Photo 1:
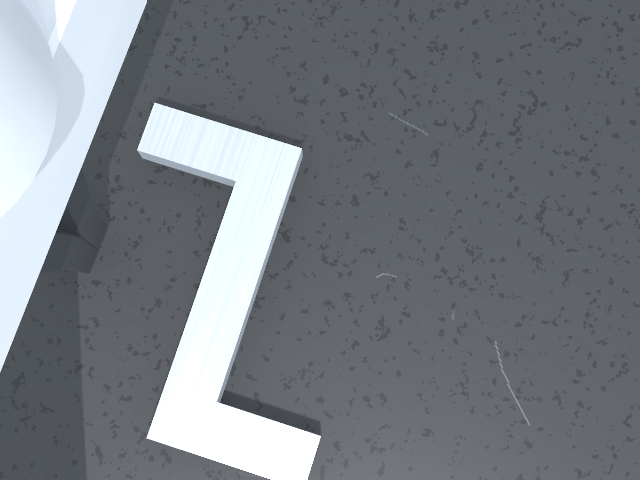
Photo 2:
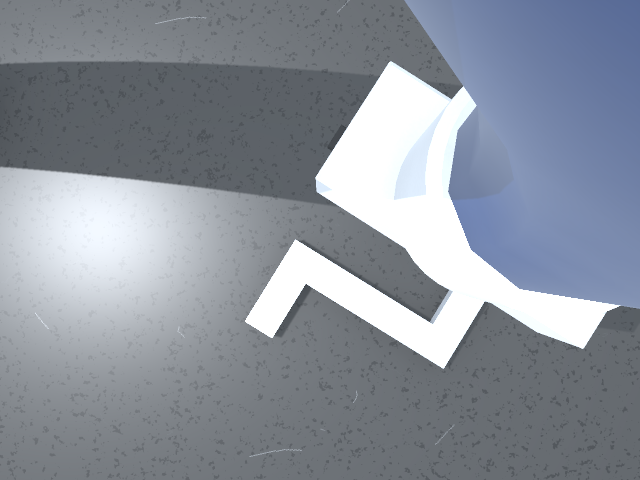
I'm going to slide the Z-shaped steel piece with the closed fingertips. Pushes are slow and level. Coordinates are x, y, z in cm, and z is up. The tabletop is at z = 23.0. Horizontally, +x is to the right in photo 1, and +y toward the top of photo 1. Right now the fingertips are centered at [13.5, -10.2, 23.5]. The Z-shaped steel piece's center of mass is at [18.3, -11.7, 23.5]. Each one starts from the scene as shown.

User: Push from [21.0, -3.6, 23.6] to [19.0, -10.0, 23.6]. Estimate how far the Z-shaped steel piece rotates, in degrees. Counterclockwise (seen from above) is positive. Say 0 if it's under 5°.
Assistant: 0

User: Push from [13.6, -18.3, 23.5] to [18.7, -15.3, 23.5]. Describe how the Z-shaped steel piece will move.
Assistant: It slides, and turns counterclockwise by about 20° (seen from above).

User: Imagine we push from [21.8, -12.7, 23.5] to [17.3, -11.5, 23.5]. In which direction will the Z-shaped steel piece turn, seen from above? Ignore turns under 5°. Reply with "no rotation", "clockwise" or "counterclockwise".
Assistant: no rotation

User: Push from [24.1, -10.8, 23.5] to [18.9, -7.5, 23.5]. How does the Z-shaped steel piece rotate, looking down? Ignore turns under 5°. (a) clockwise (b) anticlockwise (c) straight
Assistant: b

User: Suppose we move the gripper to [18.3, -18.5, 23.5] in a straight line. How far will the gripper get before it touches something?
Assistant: About 5.0 cm

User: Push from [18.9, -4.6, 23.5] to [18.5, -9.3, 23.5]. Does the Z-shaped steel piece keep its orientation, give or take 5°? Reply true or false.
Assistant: true

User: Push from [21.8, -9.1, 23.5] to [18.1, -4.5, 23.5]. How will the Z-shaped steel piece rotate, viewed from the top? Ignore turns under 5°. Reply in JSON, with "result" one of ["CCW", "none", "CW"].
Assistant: {"result": "CCW"}

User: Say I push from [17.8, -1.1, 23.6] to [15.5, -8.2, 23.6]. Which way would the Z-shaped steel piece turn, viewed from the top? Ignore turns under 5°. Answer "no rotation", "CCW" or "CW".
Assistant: CCW

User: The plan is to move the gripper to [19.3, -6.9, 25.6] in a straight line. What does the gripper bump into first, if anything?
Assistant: Nothing

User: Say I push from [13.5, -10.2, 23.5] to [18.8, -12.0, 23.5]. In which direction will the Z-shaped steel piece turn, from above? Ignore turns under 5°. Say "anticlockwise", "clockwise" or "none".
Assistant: none

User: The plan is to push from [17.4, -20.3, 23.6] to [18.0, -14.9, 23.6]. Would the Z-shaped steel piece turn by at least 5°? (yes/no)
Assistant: no

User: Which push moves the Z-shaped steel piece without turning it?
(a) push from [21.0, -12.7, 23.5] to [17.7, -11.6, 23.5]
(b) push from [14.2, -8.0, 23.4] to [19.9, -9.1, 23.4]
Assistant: (a)

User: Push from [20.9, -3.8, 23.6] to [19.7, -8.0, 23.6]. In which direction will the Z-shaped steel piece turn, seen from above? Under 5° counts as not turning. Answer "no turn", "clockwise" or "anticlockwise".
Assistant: no turn

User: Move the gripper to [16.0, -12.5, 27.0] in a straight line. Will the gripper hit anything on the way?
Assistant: No.

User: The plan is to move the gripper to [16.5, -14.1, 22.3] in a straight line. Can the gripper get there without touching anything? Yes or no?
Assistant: No
